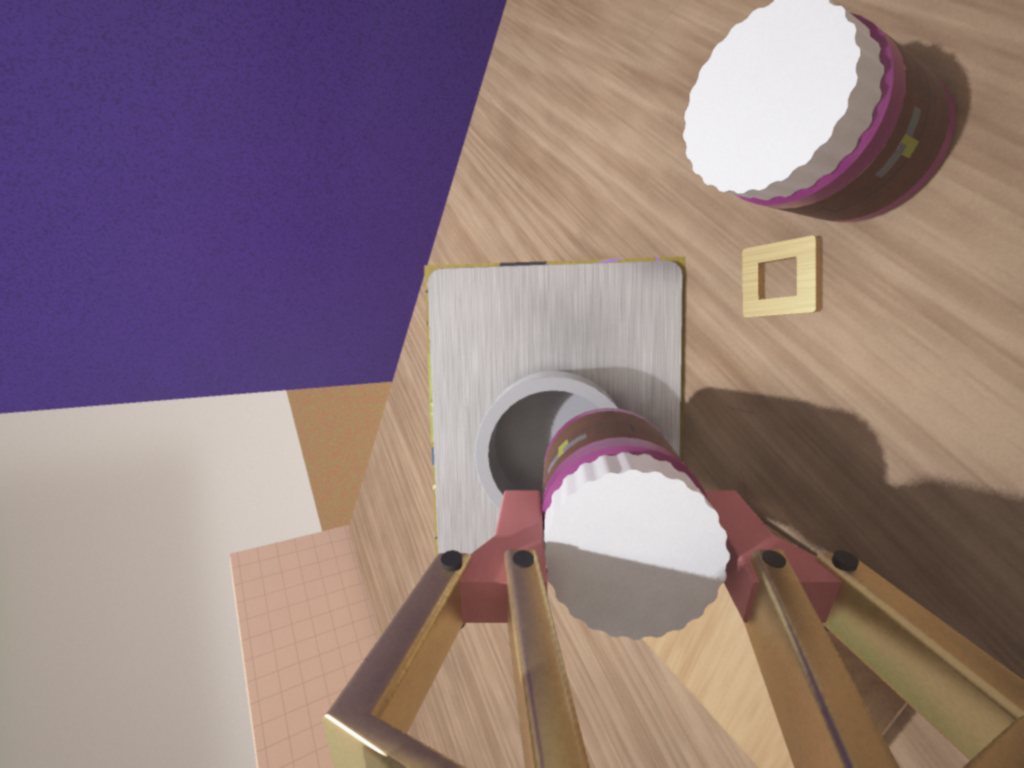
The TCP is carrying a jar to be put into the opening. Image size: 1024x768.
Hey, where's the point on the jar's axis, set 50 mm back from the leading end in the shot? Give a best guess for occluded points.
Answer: (629, 540)
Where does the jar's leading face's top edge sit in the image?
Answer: (608, 412)
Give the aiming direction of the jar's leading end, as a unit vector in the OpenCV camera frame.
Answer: [0.09, -0.16, 0.98]
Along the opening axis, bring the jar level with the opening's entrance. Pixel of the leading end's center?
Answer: (601, 454)
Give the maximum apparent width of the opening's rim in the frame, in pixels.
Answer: 133 px
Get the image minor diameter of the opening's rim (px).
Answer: 128 px
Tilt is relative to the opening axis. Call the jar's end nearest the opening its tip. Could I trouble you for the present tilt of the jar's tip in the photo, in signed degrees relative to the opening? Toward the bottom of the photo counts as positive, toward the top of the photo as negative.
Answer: -3°
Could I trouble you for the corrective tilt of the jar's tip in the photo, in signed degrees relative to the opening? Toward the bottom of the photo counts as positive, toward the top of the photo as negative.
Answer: +3°
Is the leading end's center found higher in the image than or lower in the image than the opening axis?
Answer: Higher
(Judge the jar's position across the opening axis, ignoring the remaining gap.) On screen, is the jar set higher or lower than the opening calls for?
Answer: higher
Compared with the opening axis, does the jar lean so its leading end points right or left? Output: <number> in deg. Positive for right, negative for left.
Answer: 0
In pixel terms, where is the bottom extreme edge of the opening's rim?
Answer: (553, 520)
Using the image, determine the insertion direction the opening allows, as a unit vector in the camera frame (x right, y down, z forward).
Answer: [0.09, -0.10, 0.99]
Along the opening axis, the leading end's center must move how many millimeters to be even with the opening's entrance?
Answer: Hard to tell from nearly end-on: roughly 3 to 23 mm. A side view would settle it.
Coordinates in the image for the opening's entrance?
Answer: (553, 456)
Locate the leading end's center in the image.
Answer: (606, 467)
